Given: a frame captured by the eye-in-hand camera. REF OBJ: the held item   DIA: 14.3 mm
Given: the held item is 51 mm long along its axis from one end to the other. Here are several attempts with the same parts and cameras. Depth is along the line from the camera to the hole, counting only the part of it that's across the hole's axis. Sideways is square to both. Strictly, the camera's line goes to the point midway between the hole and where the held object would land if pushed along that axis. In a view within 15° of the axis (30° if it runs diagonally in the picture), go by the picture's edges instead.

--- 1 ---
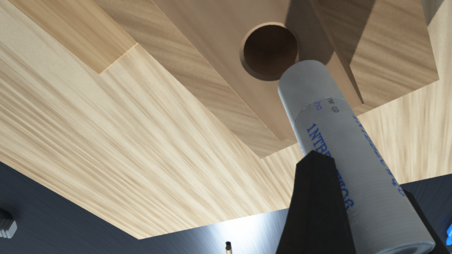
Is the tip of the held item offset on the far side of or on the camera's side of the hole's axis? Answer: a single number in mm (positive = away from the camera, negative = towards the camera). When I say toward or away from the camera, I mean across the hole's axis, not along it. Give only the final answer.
7.9
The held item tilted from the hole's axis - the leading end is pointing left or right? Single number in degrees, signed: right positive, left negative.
-11
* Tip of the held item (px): (302, 82)
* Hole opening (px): (270, 54)
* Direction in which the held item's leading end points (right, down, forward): [-0.18, -0.77, 0.61]

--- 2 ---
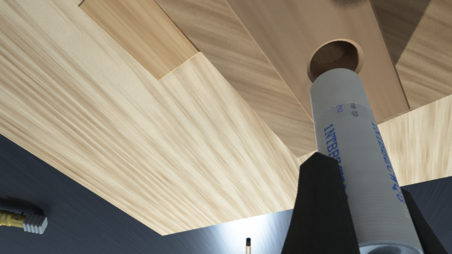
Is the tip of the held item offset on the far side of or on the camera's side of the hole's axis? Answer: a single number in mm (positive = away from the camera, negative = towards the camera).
0.6
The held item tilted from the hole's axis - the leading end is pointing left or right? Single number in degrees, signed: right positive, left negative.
1
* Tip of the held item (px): (335, 90)
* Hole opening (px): (334, 65)
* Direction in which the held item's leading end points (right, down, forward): [0.07, -0.74, 0.66]
